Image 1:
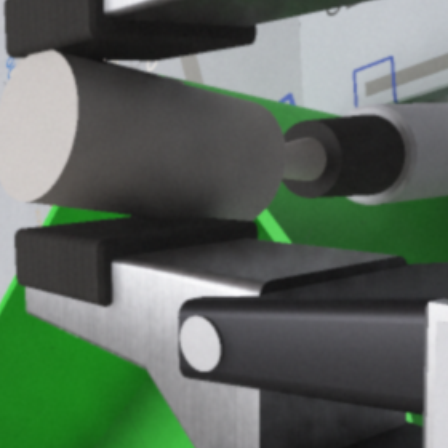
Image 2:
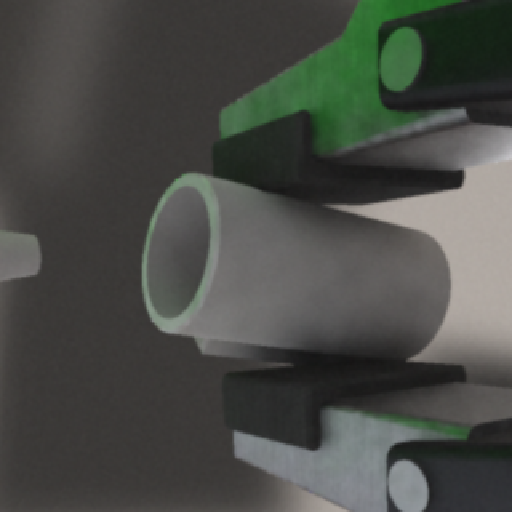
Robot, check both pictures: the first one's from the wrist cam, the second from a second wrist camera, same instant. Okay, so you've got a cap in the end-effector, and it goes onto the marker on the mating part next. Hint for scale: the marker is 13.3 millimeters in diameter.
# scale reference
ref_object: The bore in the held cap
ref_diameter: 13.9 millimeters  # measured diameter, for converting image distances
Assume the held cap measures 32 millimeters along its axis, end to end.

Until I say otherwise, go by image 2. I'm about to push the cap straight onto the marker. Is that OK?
Not yet. Swing the cap's back end 10.5 degrees toward the top of the picture, pivoting on its leading end. Move the cap 0.006 m further from the camera. Then guide it straight on.
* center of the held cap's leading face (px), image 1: (234, 164)
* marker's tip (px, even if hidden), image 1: (263, 162)
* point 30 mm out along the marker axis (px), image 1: (100, 174)
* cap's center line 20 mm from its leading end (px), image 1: (115, 141)
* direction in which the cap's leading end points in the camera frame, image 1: [0.85, 0.09, 0.53]
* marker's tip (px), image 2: (34, 255)
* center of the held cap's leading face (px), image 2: (176, 252)
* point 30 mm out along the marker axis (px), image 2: (275, 251)
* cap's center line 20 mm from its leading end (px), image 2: (326, 281)
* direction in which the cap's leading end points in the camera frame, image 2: [-0.85, -0.09, -0.52]
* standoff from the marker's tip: 0.013 m
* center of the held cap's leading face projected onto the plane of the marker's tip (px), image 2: (55, 254)
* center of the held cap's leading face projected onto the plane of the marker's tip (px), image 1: (300, 159)
